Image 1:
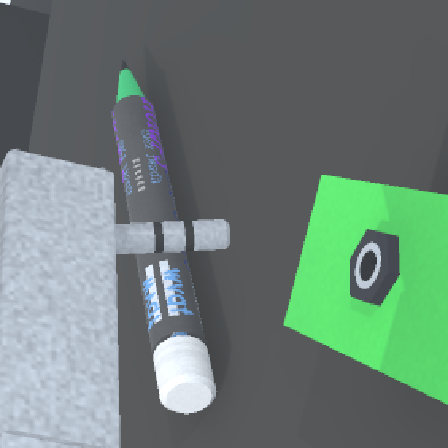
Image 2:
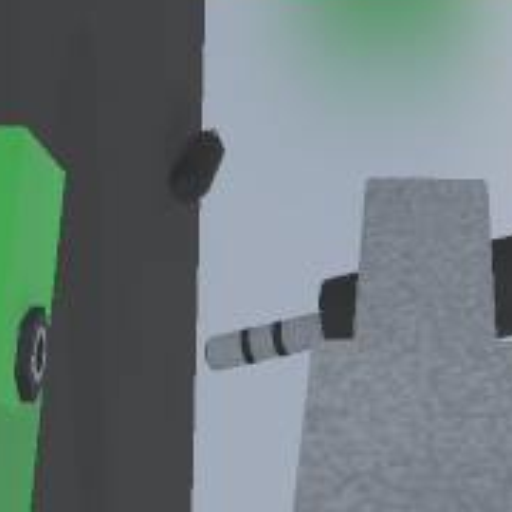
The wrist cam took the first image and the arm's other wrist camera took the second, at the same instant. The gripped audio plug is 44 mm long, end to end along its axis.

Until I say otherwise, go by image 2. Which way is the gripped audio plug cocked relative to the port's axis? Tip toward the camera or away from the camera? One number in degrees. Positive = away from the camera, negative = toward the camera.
15
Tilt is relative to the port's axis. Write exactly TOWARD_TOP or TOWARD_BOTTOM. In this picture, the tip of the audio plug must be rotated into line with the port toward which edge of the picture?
TOWARD_TOP
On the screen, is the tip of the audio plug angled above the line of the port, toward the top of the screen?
No
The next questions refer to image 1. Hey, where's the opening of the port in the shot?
(368, 265)
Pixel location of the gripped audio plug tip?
(228, 234)
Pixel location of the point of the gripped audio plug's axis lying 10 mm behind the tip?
(141, 238)
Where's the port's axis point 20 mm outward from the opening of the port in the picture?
(209, 229)
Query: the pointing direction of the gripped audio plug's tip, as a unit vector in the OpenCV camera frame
[1.00, -0.05, -0.06]
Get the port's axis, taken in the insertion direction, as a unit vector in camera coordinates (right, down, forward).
[0.97, 0.21, 0.14]
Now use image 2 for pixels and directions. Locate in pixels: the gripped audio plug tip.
(209, 355)
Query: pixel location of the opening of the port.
(39, 354)
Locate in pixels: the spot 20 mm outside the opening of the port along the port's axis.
(232, 356)
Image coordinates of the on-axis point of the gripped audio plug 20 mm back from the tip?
(390, 313)
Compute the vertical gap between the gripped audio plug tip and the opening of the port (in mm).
17.6
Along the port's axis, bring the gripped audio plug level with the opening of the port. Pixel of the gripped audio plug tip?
(39, 353)
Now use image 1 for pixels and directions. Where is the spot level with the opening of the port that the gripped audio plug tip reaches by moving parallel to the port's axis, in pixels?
(367, 265)
